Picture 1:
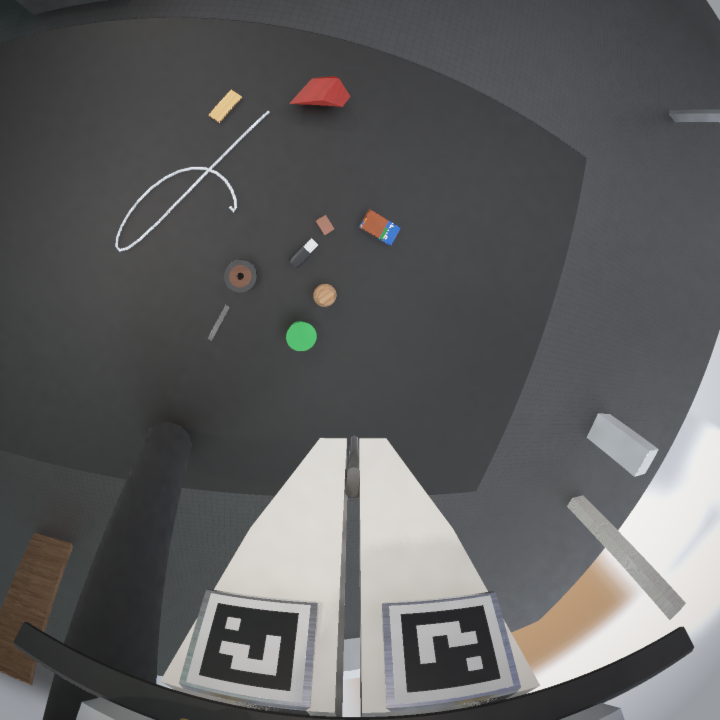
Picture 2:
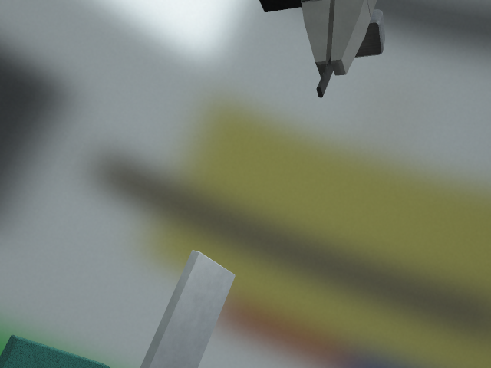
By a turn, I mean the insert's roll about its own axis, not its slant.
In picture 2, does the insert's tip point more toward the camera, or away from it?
toward
